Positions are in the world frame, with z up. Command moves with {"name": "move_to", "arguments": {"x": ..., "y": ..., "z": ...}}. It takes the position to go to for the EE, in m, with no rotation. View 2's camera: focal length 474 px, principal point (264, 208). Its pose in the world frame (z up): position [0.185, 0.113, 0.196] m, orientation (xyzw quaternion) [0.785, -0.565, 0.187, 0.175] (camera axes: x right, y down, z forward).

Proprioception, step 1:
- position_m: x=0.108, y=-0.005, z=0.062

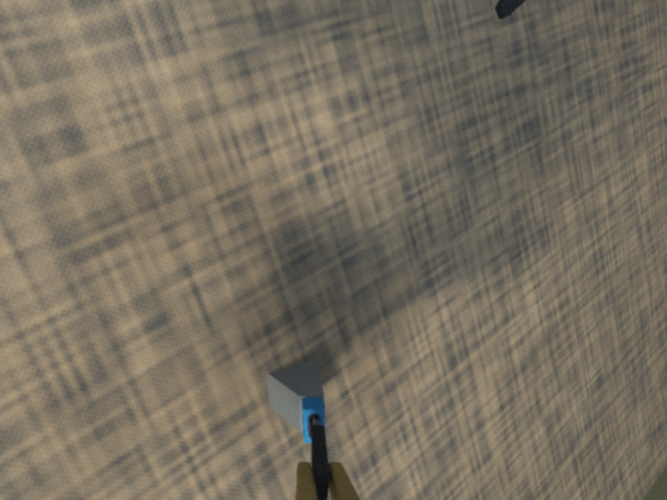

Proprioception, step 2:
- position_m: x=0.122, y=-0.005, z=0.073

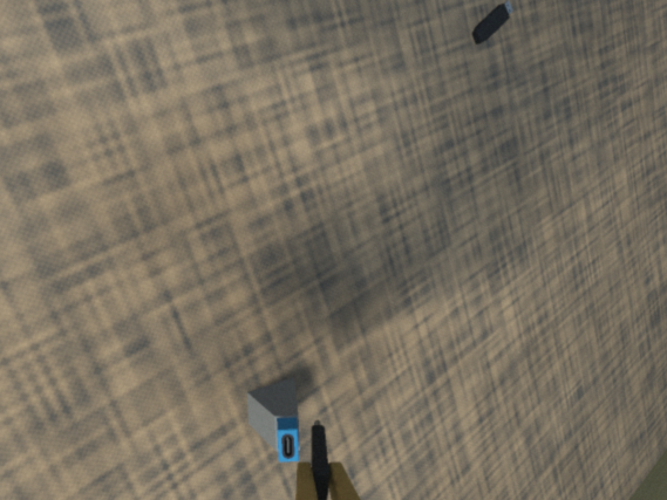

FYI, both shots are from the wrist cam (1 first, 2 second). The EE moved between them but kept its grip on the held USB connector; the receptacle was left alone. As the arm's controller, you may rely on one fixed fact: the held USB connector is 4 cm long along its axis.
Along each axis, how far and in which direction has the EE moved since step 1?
x=0.014, y=0.000, z=0.011

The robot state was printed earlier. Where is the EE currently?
x=0.122, y=-0.005, z=0.073
